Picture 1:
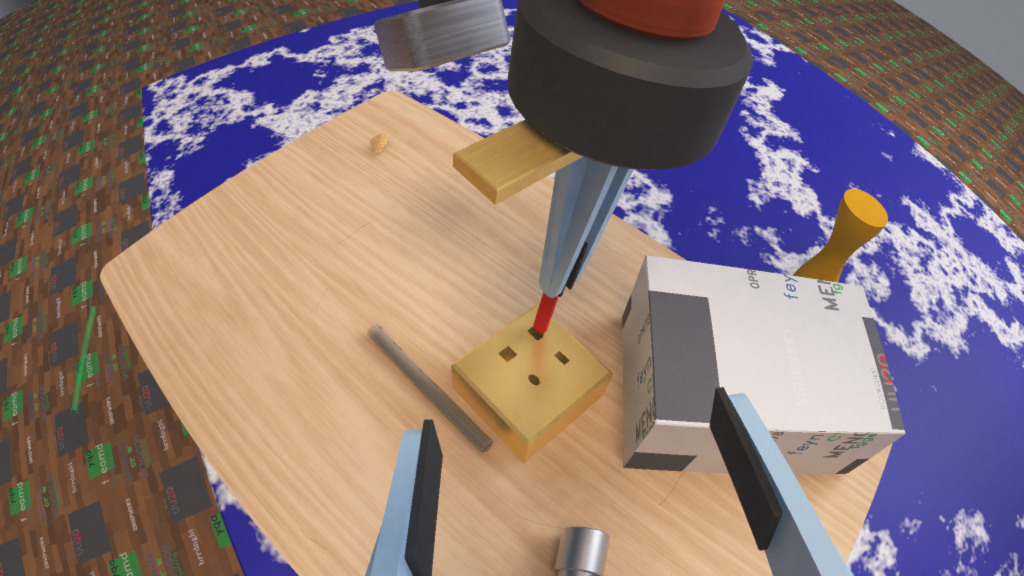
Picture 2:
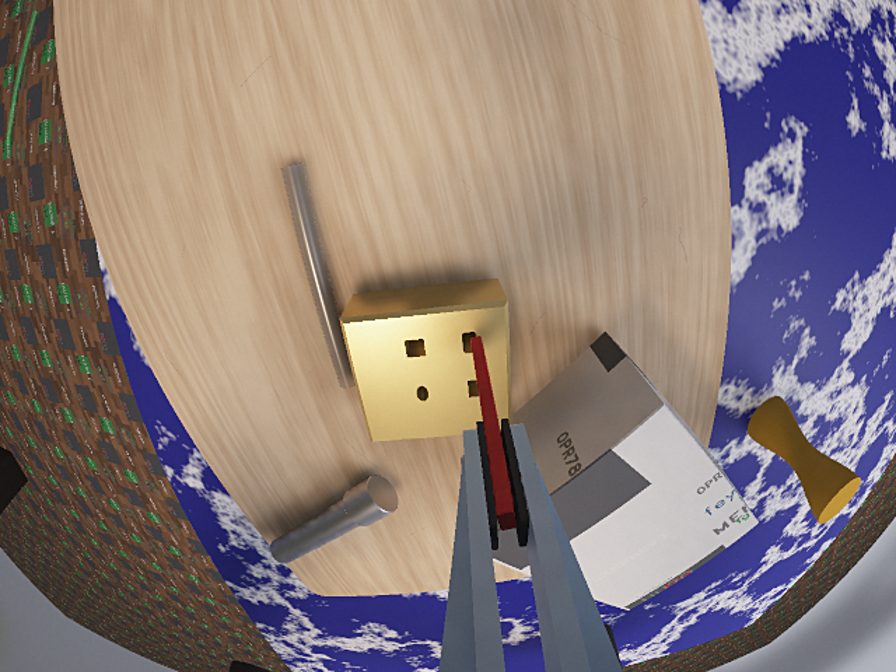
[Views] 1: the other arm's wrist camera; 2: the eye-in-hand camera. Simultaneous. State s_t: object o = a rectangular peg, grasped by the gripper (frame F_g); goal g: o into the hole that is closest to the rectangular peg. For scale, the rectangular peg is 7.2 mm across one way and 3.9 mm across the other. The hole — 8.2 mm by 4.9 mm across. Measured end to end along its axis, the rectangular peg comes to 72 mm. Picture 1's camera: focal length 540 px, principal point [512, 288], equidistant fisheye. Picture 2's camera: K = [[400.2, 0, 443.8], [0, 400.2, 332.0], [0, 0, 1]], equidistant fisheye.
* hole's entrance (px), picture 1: [535, 333]
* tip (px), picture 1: [539, 328]
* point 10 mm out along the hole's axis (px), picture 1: [537, 322]
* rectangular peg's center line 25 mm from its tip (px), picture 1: [548, 303]
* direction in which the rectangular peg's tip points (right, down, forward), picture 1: [-0.12, 0.56, 0.82]
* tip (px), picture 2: [477, 345]
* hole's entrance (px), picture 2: [469, 342]
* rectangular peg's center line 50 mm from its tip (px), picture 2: [495, 448]
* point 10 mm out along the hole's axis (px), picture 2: [471, 356]
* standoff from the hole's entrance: 2.1 mm
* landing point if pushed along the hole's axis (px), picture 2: [476, 342]
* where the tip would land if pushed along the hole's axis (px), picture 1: [539, 330]

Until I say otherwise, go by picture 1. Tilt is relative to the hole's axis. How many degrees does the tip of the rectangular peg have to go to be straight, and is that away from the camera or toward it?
3°, toward the camera

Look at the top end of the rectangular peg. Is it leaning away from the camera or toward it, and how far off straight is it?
Toward the camera, 3 degrees

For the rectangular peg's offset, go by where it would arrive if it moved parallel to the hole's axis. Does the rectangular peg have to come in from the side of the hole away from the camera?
Yes

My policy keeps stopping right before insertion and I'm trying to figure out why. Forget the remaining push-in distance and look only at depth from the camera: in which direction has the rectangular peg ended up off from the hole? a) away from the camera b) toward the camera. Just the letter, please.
a

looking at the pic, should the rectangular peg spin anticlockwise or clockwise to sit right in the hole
clockwise

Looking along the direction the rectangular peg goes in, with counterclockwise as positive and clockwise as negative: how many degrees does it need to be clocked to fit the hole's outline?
-8°

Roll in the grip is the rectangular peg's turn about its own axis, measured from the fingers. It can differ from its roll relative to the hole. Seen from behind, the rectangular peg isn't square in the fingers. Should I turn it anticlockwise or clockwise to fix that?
clockwise

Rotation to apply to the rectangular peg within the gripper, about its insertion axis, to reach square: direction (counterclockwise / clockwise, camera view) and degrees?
clockwise, 8°

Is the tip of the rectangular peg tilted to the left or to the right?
The tip is tilted to the left.

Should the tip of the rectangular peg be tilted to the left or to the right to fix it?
The tip should be tilted to the right.
